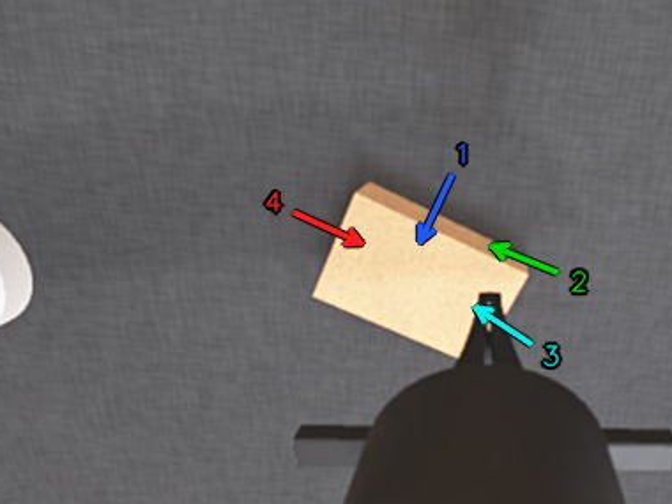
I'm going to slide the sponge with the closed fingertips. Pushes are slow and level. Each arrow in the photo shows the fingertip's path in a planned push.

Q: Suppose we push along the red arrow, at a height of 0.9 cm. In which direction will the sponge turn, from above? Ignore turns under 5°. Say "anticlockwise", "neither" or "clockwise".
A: neither
